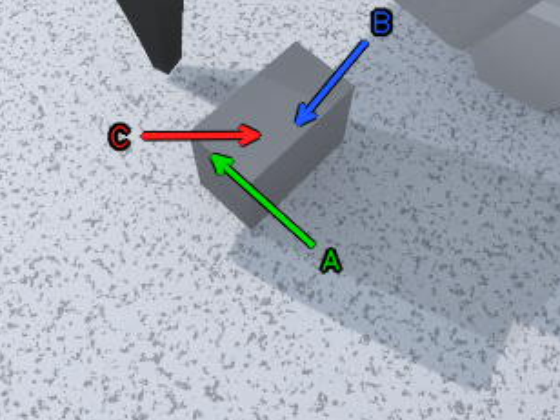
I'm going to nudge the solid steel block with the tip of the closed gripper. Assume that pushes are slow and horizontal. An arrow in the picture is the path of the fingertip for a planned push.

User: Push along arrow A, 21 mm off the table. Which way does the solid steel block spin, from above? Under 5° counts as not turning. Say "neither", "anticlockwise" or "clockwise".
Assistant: clockwise
